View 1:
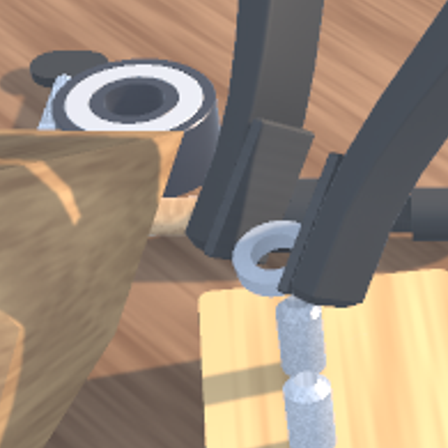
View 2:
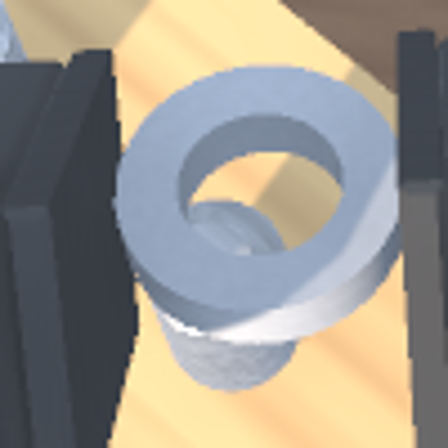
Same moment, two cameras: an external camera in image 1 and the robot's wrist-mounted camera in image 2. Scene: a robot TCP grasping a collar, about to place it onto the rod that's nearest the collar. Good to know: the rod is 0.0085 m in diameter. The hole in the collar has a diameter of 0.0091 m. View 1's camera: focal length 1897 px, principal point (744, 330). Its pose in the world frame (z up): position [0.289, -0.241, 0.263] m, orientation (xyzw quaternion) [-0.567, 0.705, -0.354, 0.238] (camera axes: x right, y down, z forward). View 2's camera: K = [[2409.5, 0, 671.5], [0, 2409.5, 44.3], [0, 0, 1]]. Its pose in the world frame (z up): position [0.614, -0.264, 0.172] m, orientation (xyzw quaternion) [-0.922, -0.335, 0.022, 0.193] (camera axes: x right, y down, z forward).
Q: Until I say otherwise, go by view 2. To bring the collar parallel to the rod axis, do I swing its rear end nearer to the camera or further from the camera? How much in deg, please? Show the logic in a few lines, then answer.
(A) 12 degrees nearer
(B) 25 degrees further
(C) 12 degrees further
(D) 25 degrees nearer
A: If it were straight, the collar would be seen about 18° from end-on
It's seen about 30° from end-on
Its rear end leans 30 - 18 = 12° further from the camera, so its leading end points nearer to the camera
Answer: A
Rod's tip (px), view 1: (297, 301)
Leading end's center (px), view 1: (280, 266)
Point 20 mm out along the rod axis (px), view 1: (288, 215)
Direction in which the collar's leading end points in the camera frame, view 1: [0.03, 0.63, 0.77]
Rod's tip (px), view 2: (212, 257)
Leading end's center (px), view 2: (267, 220)
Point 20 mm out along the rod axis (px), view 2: (177, 143)
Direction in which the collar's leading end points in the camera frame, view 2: [-0.05, 0.56, 0.83]
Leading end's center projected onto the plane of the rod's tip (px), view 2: (274, 255)
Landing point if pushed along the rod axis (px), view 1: (283, 294)
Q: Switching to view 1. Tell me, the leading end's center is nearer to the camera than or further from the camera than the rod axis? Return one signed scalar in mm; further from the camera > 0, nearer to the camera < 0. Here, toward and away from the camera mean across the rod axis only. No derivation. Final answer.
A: 2.7
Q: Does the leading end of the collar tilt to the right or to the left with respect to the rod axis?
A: Right
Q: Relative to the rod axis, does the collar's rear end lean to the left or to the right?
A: Left
